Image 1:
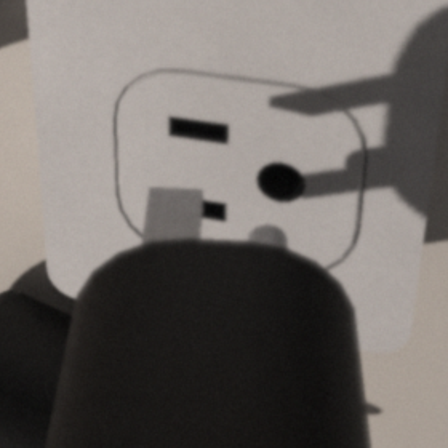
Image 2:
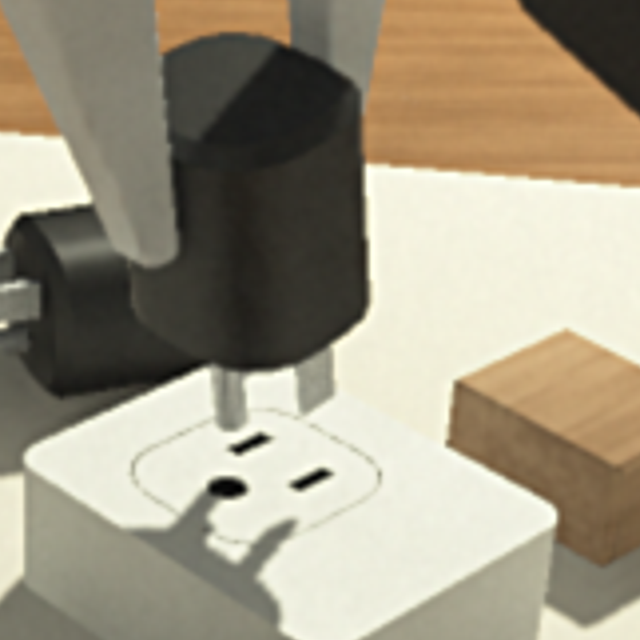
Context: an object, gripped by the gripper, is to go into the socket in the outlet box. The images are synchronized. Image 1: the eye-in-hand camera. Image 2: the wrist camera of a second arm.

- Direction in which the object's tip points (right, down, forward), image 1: [0.03, -0.45, 0.89]
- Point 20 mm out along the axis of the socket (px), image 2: (264, 355)
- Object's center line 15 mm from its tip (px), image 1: (214, 329)
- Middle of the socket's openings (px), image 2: (256, 473)
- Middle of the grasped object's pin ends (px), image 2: (261, 404)
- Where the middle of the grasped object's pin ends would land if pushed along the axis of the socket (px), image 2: (256, 474)
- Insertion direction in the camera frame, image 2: [-0.05, 0.87, 0.49]
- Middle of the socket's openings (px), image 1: (236, 175)
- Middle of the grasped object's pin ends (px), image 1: (218, 235)

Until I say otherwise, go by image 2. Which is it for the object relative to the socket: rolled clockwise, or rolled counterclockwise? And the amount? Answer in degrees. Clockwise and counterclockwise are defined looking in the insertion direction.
1° clockwise

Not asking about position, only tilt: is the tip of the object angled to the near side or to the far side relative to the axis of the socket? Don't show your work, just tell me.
Far side
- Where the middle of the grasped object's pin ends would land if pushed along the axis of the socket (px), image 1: (237, 174)

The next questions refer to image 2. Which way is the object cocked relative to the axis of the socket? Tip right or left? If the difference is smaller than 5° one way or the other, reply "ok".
Right

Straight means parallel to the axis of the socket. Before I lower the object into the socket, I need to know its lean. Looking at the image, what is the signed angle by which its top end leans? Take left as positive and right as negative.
7°
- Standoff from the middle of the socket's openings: 11.9 mm
